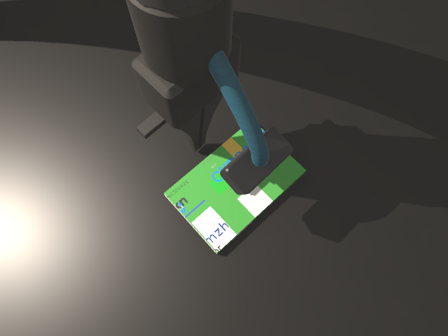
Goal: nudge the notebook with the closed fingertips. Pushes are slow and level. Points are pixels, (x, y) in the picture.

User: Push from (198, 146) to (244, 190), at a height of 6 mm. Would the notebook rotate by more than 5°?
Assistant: No
